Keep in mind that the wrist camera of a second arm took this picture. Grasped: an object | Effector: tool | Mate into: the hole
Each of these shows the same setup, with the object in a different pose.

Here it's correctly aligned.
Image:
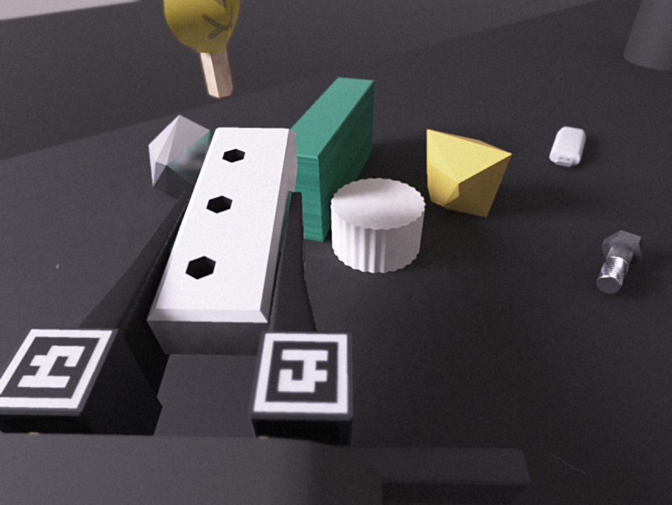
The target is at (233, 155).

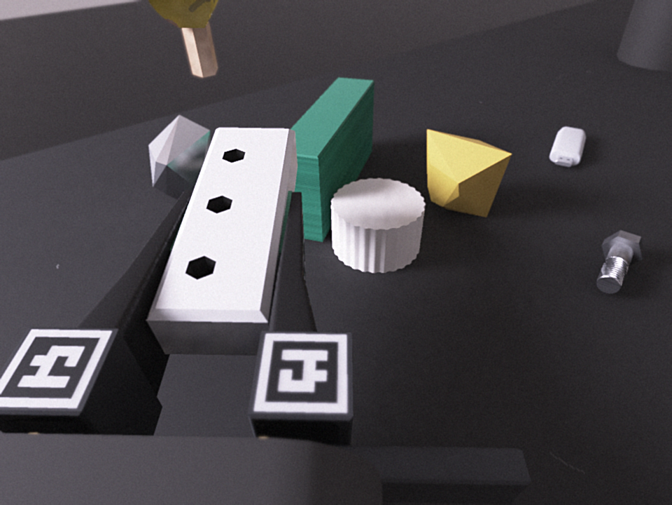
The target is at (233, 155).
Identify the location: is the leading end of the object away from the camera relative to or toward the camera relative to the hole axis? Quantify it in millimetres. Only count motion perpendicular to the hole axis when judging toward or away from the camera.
Toward, 2.1 mm
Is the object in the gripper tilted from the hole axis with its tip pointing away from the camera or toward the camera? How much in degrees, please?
0 degrees
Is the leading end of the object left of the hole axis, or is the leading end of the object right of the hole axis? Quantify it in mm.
Left, 2.8 mm
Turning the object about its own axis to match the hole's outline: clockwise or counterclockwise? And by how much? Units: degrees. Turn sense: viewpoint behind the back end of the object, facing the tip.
Clockwise, 1 degree

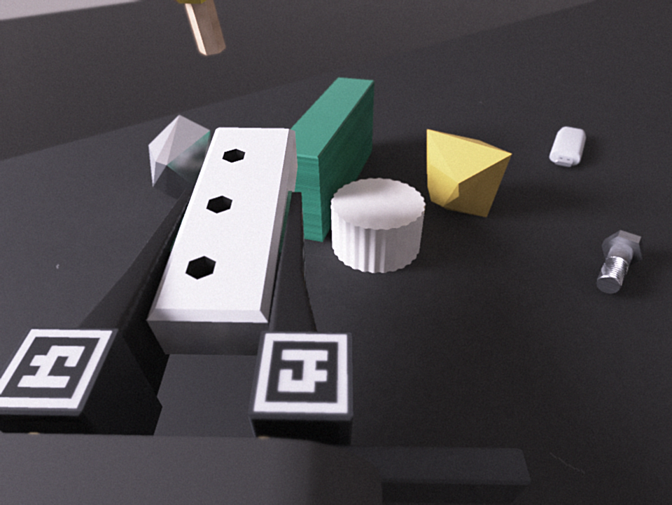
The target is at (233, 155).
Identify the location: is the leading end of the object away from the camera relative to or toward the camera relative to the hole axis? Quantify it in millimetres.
Away, 1.7 mm
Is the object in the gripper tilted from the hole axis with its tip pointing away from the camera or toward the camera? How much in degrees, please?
Toward, 3 degrees
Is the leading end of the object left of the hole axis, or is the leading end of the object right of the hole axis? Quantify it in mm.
0.0 mm
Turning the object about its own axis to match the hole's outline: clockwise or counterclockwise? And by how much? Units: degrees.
Counterclockwise, 18 degrees

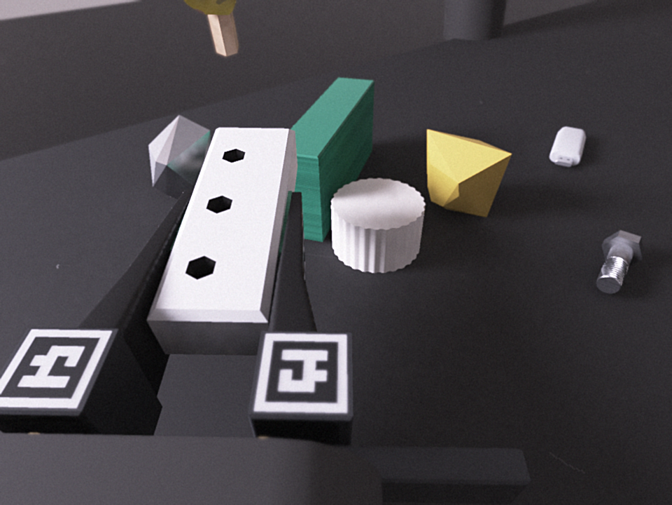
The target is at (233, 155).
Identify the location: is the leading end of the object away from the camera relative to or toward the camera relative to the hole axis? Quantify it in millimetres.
Away, 11.3 mm
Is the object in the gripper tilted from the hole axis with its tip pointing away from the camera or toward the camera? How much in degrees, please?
Away, 11 degrees
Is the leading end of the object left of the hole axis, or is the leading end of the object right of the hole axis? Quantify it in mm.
Right, 3.7 mm
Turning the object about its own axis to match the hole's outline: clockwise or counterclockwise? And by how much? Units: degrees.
Clockwise, 1 degree

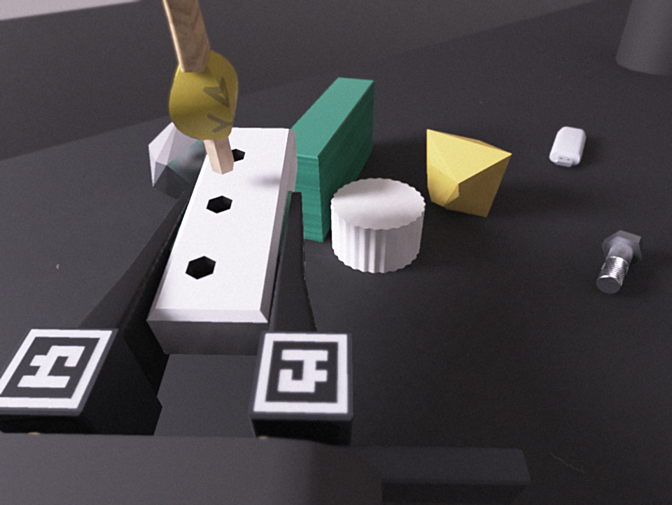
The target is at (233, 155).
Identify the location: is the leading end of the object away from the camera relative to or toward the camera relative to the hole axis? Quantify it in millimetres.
Toward, 12.0 mm
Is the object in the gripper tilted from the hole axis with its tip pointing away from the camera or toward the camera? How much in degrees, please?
Away, 4 degrees
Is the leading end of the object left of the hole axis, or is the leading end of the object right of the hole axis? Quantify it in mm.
Left, 3.5 mm
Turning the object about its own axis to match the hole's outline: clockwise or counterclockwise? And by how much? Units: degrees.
Clockwise, 4 degrees

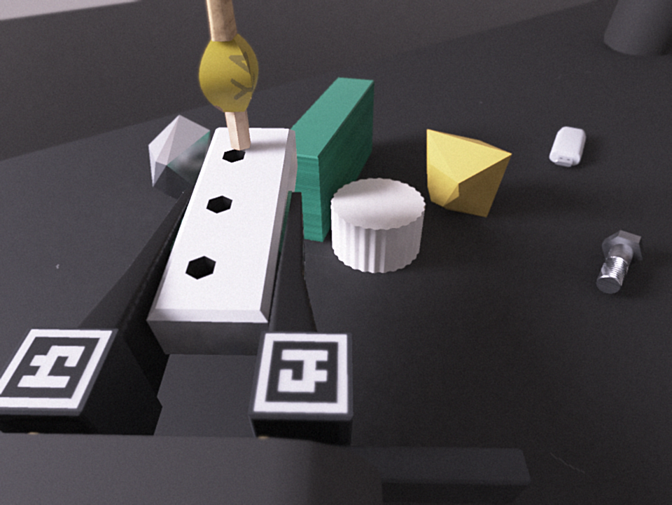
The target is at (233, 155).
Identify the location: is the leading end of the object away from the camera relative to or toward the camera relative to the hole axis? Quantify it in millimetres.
Away, 3.4 mm
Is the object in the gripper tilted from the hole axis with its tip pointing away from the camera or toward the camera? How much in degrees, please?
Toward, 10 degrees
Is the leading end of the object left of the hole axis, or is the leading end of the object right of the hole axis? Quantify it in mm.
Right, 2.7 mm
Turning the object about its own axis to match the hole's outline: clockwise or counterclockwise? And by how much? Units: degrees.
Clockwise, 3 degrees

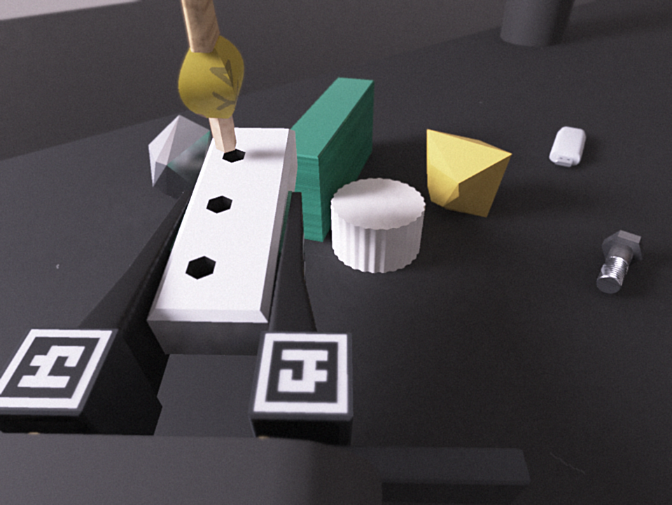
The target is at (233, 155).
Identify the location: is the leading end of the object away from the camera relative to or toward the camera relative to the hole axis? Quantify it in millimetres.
Away, 0.6 mm
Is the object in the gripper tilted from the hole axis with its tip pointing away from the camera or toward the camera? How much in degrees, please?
Away, 3 degrees
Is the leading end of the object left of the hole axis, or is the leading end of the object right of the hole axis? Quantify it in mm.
Left, 1.5 mm
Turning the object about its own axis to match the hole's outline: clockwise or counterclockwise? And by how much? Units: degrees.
0 degrees

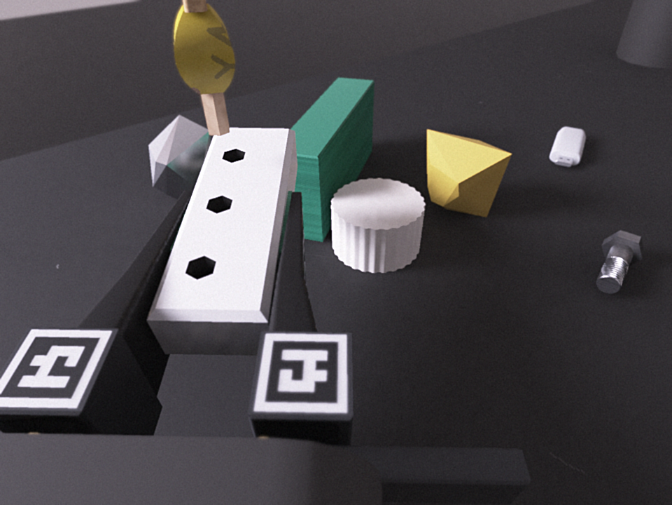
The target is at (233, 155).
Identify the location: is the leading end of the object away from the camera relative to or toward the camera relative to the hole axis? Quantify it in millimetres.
Toward, 3.0 mm
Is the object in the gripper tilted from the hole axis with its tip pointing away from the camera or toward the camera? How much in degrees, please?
Toward, 8 degrees
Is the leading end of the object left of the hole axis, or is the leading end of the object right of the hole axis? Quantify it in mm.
Left, 2.6 mm
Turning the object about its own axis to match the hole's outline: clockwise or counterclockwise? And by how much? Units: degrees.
Clockwise, 16 degrees
